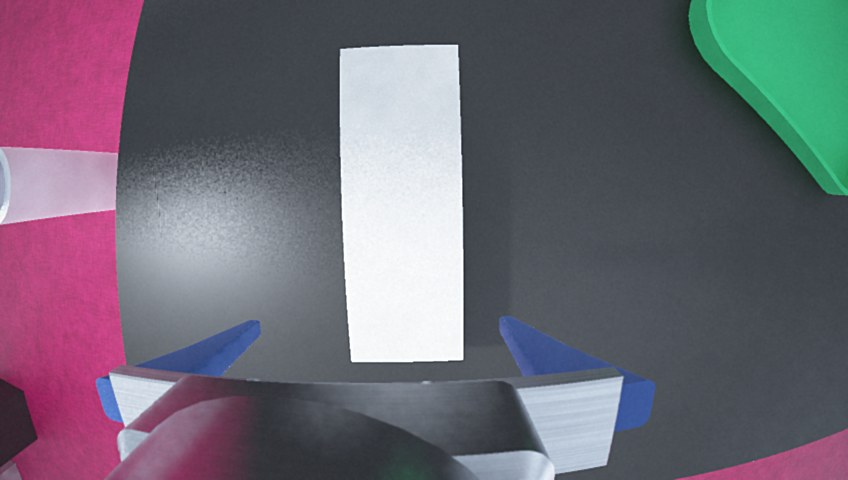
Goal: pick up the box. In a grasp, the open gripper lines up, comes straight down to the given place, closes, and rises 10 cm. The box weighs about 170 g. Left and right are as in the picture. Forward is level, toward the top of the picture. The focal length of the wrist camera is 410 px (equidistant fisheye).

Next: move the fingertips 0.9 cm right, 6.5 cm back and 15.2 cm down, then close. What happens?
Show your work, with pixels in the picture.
Open fingertips: (352, 341) and (468, 338)
Their height above the table: 1.6 cm
Way in: clear.
The fingers overlap it by 2.5 cm from their tips.
Width at the pads: 7.7 cm
Once gripped, the pads press on it head-on.
Weight: about 170 g
Center of mass: (403, 205), 10.2 cm horizontally from the middle of where it's gripped
The pads can hold that.
Answer: It's held firmly, and lifts cleanly.

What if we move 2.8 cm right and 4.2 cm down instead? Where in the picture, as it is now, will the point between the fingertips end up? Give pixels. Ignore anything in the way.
(446, 297)

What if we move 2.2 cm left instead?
(315, 327)
